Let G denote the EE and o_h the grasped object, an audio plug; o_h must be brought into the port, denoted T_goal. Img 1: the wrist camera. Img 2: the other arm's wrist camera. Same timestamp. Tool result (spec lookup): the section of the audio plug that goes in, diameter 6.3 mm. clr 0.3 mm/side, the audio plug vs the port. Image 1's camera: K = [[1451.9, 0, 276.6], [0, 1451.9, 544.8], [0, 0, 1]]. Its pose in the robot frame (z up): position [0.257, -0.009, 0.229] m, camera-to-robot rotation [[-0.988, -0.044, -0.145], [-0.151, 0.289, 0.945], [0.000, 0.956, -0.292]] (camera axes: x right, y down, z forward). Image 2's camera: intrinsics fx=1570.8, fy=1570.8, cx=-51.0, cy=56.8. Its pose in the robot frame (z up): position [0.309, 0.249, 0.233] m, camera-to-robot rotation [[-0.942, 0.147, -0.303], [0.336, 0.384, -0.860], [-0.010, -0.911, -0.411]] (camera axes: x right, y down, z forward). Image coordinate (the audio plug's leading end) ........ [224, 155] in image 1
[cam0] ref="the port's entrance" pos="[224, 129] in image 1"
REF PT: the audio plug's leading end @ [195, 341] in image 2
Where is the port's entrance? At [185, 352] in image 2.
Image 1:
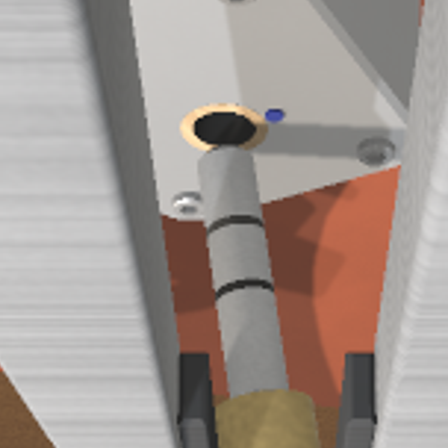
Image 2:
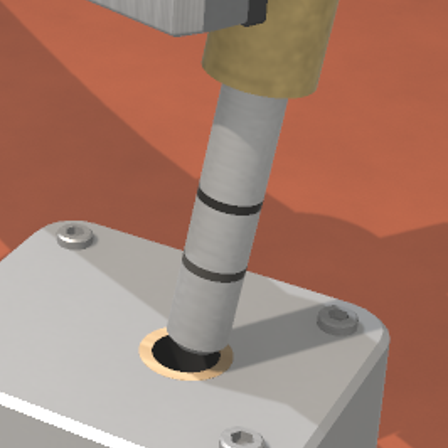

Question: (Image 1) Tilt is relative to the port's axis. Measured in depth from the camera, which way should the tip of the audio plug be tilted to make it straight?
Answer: Away from the camera

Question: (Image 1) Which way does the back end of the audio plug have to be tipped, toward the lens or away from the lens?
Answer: Toward the lens

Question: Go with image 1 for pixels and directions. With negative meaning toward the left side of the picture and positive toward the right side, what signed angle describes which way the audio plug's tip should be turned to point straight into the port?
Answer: +8°

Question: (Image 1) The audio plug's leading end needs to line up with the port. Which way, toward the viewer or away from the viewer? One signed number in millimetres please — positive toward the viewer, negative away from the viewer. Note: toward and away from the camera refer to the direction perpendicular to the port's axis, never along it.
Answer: 1.5

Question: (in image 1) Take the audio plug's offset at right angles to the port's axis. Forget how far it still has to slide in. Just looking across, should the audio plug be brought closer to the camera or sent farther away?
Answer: closer
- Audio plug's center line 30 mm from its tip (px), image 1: [261, 408]
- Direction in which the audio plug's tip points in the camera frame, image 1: [-0.14, -0.96, 0.24]
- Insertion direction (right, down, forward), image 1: [0.00, -0.96, 0.29]
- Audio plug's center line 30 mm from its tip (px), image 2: [259, 73]
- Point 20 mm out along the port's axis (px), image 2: [196, 182]
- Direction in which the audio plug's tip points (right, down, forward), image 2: [-0.14, 0.91, 0.39]
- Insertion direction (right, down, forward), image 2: [0.01, 0.91, 0.41]
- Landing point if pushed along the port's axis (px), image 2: [194, 360]
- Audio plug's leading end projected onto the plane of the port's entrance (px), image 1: [224, 137]

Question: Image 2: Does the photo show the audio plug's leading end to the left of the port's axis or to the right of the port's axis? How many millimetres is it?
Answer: Right, 0.9 mm

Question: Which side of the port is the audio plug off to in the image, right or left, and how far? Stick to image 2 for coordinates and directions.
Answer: Right, 0.9 mm
